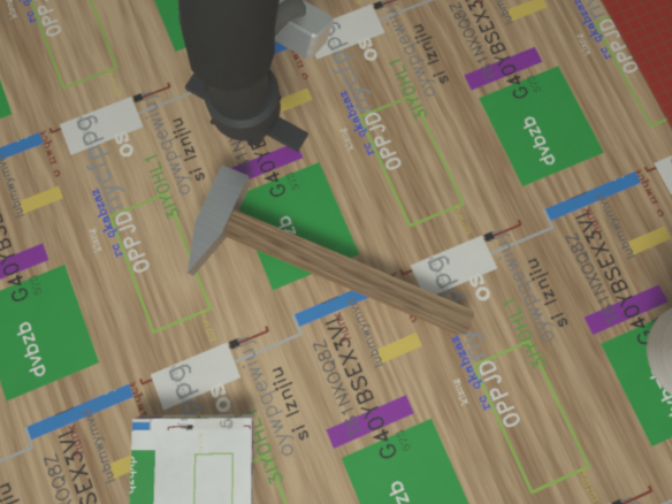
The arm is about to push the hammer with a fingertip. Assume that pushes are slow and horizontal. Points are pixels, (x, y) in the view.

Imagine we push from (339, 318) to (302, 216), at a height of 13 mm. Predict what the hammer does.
It slides, and turns counterclockwise by about 35° (seen from above).
